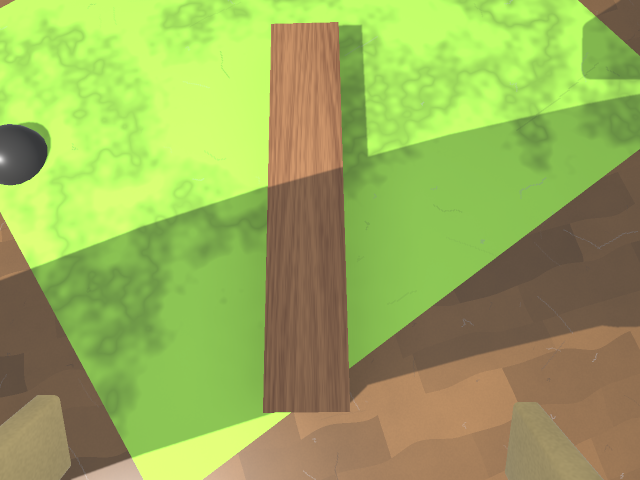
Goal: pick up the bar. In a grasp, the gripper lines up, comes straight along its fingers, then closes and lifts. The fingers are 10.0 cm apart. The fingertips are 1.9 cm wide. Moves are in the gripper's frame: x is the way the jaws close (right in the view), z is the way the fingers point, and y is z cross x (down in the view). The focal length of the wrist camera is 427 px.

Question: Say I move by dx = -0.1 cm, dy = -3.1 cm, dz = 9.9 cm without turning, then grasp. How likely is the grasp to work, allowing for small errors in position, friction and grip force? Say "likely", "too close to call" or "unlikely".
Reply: unlikely

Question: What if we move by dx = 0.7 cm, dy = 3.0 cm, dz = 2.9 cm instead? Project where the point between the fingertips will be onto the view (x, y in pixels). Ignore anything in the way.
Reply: [318, 452]

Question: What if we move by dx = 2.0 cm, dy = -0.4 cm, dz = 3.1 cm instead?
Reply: [364, 350]

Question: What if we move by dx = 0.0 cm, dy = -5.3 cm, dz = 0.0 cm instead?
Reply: [278, 202]
